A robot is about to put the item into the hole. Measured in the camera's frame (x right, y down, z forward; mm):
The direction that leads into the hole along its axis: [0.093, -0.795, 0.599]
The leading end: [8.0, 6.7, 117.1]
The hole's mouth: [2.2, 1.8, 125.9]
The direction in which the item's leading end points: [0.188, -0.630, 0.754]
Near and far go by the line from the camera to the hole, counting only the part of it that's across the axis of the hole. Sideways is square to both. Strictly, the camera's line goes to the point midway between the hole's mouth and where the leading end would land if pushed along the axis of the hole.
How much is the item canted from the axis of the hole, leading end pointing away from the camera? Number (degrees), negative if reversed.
+13
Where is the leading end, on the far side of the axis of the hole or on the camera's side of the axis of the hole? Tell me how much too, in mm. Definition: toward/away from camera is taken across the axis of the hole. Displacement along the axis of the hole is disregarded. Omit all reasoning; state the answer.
camera's side, 4 mm
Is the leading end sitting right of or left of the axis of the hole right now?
right
